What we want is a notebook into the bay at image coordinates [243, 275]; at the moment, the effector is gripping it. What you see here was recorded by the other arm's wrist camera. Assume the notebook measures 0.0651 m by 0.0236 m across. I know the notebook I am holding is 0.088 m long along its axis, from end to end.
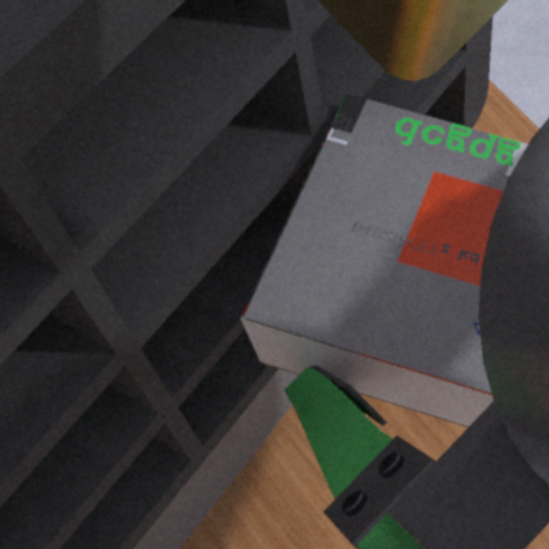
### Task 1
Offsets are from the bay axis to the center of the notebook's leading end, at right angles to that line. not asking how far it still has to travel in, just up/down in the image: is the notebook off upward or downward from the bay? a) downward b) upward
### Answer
b
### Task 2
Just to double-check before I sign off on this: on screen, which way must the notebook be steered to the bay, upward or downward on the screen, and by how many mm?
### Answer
Downward, 17.4 mm
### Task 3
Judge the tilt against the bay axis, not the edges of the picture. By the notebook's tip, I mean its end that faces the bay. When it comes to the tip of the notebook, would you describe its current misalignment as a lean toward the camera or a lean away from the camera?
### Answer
Toward
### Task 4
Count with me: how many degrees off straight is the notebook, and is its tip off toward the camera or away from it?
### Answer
6.1 degrees, toward the camera.
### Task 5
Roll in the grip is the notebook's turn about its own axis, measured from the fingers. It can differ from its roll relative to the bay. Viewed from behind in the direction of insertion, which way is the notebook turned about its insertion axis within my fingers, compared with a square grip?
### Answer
Clockwise
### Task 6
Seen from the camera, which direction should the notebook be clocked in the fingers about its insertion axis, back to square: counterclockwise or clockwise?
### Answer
counterclockwise
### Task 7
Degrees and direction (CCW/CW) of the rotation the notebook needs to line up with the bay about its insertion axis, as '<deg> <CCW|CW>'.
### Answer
2.4 CW
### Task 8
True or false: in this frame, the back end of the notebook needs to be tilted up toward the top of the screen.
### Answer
False
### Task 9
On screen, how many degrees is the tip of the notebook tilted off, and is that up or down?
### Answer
12.7°, down
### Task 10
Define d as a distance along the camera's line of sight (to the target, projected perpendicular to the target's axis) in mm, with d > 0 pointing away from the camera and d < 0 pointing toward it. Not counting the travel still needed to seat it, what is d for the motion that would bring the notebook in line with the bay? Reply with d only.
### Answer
2.2
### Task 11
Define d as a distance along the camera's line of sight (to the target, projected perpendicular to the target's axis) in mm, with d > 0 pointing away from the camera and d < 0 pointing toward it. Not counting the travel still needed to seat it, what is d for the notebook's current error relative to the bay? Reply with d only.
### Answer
-2.2
